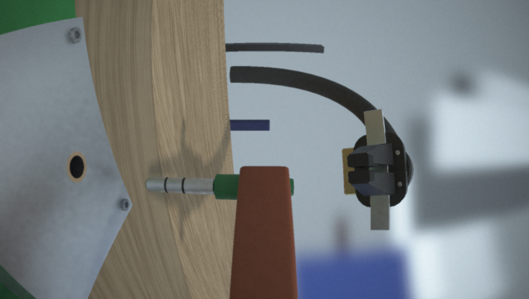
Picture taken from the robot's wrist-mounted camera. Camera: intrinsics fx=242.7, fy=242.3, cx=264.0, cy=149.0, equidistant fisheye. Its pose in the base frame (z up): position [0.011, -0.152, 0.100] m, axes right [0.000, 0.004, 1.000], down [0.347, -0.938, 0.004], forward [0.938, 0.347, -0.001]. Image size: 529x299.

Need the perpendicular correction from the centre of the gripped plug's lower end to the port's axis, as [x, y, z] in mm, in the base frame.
[-34.9, -3.4, 0.0]
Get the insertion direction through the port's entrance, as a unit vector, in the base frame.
[0.00, 0.00, -1.00]
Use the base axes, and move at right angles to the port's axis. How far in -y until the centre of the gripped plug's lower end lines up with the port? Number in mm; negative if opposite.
3
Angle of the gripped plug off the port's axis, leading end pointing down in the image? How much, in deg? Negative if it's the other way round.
0
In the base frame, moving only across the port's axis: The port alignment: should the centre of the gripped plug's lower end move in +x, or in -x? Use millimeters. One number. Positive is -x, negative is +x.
35
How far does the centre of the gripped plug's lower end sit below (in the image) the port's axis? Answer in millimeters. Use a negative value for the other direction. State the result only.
4
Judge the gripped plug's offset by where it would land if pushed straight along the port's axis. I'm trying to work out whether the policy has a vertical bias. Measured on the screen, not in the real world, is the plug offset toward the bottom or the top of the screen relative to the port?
Bottom
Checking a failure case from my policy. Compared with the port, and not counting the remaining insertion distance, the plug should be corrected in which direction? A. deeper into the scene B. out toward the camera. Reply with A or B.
B
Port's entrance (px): (76, 167)
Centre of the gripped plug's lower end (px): (147, 183)
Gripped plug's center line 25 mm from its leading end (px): (204, 186)
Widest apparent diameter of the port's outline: 23 px
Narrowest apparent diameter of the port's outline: 15 px
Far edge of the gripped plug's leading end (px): (150, 183)
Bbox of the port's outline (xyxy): [69, 155, 84, 178]
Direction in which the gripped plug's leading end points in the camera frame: [-1.00, 0.00, 0.00]
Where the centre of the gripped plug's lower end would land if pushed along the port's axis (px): (130, 182)
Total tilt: 0°
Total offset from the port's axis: 35 mm
